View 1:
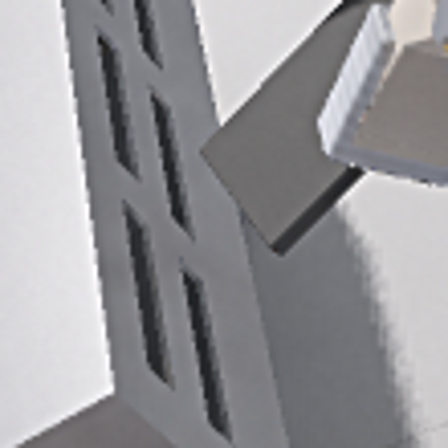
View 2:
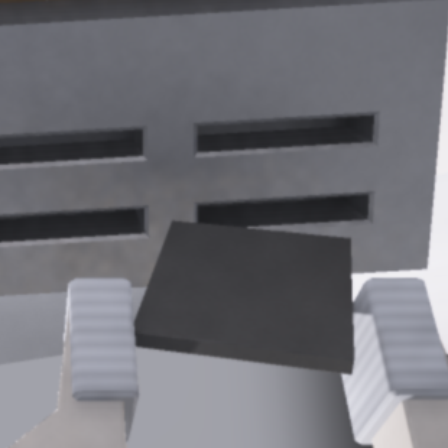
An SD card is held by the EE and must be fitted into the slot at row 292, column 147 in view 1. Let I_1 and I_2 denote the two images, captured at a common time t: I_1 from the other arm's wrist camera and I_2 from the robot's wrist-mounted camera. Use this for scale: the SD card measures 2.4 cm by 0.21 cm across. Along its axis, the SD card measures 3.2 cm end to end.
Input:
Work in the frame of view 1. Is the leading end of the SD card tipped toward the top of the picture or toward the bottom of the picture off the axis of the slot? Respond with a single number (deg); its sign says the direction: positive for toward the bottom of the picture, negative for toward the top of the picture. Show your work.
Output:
Leading end at [237, 202]
10 mm back along its center line: [300, 137]
If it were straight, that would be at [313, 158]
The difference has a component of 24.3 px toward the top of the picture
At about 9.13 px/mm, that's 24.3 / 9.13 = 2.7 mm
Its tail end leans asin(2.7 / 10) = 16° that way, so its leading end points toward the bottom of the picture
Answer: 16
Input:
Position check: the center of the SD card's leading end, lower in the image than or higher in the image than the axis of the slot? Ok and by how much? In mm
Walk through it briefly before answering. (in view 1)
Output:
Leading end at [237, 202], slot at [147, 292]
Gap along the axis ≈ 12.6 mm
Pushed straight in, it lands at [145, 255]
Its miss has a component of 32.7 px toward the top of the picture
Scale that way ≈ 8.91 px/mm
Offset = 32.7 / 8.91 = 3.7 mm
Answer: Higher, 3.7 mm
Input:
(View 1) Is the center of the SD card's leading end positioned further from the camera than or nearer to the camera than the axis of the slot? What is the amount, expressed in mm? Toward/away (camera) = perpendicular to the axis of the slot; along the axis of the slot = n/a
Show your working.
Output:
View 1: leading end at [237, 202], slot at [147, 292]
View 2: leading end at [259, 235], slot at [283, 213]
Let g be the gap along the axis, d the offset away from view 1's camera, and s the offset downward in view 1
s ≈ -3.7 mm
In view 1 it looks 13.7 mm out along the axis: 0.94 g + 0.33 d = 13.7
In view 2 it looks 0.0 mm out along the axis: 0.38 g - 0.92 d - 0.13 s = 0.0
Solving: g = 12.6 mm, d = 5.7 mm
Answer: Further, 5.7 mm
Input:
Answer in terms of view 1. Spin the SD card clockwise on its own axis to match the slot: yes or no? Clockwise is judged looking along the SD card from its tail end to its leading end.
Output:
No
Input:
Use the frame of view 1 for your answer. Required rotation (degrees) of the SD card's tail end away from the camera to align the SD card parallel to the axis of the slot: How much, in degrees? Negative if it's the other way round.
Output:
-9
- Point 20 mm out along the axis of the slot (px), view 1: [299, 205]
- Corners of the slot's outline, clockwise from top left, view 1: [125, 204], [145, 224], [171, 385], [150, 366]
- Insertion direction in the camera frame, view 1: [-0.84, 0.43, 0.34]
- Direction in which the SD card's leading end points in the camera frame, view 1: [-0.70, 0.68, 0.21]
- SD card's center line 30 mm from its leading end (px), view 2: [240, 343]
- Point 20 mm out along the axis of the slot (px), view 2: [323, 256]
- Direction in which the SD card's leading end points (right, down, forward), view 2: [0.26, -0.44, 0.86]
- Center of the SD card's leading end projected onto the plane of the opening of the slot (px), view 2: [239, 210]
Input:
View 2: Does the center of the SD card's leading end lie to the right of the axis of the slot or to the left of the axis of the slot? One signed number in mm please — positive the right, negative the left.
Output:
-6.8
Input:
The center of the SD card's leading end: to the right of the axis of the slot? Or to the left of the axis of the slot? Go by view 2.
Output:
Left
